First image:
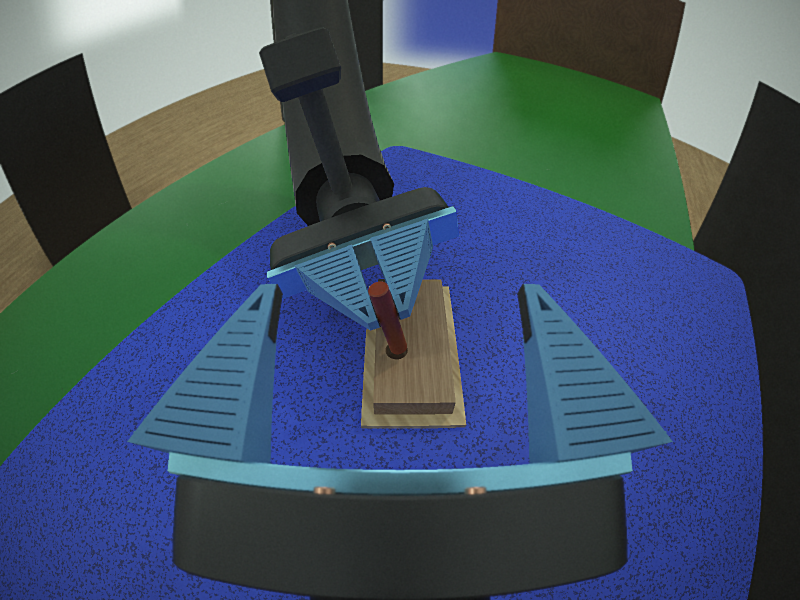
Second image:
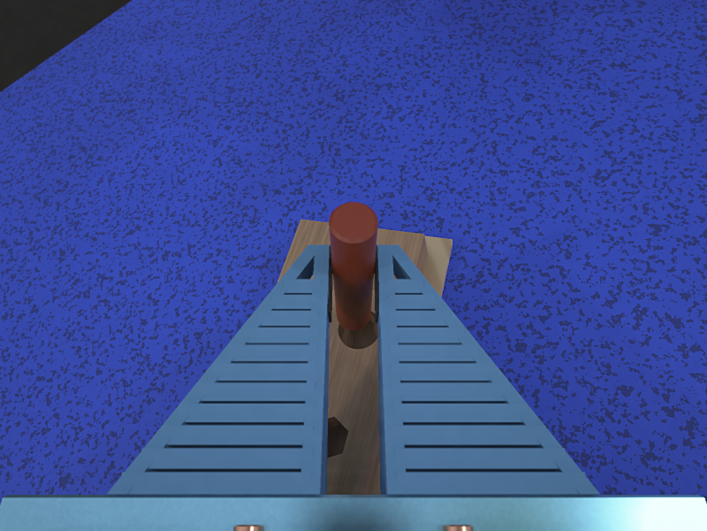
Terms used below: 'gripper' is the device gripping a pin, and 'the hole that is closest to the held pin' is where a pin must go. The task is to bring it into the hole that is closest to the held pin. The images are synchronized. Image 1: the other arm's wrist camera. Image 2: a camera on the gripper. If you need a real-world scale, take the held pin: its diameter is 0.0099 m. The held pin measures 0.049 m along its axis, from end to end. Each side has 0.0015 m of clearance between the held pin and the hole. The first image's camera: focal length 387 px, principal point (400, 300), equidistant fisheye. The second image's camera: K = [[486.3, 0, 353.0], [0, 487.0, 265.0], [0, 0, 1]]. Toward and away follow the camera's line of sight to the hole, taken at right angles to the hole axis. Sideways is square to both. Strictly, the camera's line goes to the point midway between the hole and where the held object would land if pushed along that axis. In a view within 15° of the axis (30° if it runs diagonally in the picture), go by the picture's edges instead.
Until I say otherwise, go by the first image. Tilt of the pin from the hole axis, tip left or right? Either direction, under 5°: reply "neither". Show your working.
Tip at (398, 347)
30 mm back along its center line: (387, 314)
If it were straight, that would be at (399, 311)
The difference has a component of 12.5 px left
At about 1.99 px/mm, that's 12.5 / 1.99 = 6.3 mm
Its rear end leans asin(6.3 / 30) = 12° that way, so its tip points right
Answer: Right

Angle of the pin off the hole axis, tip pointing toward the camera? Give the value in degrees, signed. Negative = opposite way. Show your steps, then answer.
Tip at (398, 347)
30 mm back along its center line: (387, 314)
If it were straight, that would be at (399, 311)
The difference has a component of 2.2 px toward the camera
At about 1.47 px/mm, that's 2.2 / 1.47 = 1.5 mm
Its rear end leans asin(1.5 / 30) = 3° that way, so its tip points away from the camera
Answer: -3

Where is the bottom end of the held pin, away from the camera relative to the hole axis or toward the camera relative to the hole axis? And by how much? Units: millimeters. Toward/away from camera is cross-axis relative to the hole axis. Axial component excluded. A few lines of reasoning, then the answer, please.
The first image: tip at (398, 347), hole at (396, 350)
The second image: tip at (353, 314), hole at (359, 328)
Let g be the gap along the axis, d the offset away from the first image's camera, and s the offset to the right in the first image
s ≈ 1.2 mm
In the first image it looks 1.6 mm out along the axis: 0.6 g + 0.8 d = 1.6
In the second image it looks 4.1 mm out along the axis: 0.41 g - 0.65 d + 0.64 s = 4.1
Solving: g = 5.2 mm, d = -1.9 mm
Answer: Toward, 1.9 mm
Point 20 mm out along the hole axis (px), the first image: (396, 327)
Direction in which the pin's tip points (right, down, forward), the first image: [0.19, 0.65, 0.73]
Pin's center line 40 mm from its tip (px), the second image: (353, 244)
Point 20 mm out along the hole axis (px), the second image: (343, 300)
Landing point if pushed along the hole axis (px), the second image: (357, 321)
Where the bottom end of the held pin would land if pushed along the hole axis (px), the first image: (398, 353)
